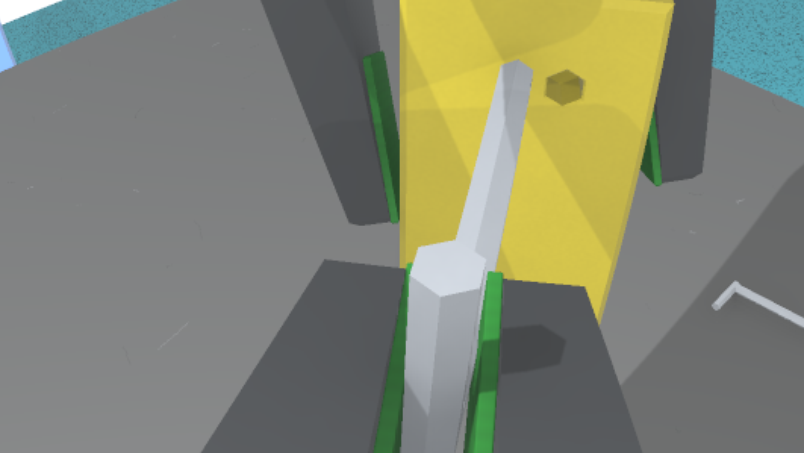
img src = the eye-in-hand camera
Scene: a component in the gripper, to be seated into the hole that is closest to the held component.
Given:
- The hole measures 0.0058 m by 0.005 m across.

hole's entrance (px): [564, 89]
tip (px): [516, 74]
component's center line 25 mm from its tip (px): [490, 192]
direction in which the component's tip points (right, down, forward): [0.25, -0.60, 0.76]
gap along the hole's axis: 0.9 mm
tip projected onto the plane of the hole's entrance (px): [516, 71]
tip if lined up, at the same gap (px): [565, 92]
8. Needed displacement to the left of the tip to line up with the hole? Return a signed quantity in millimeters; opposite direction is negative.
-6.4
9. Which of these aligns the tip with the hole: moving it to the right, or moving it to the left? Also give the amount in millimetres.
6.4 mm right
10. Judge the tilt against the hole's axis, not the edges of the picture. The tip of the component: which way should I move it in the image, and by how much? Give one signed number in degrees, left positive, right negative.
6.2°
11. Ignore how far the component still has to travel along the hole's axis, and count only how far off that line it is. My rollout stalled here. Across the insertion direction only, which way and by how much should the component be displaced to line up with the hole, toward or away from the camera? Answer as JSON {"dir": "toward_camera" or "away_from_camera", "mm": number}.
{"dir": "away_from_camera", "mm": 3.2}
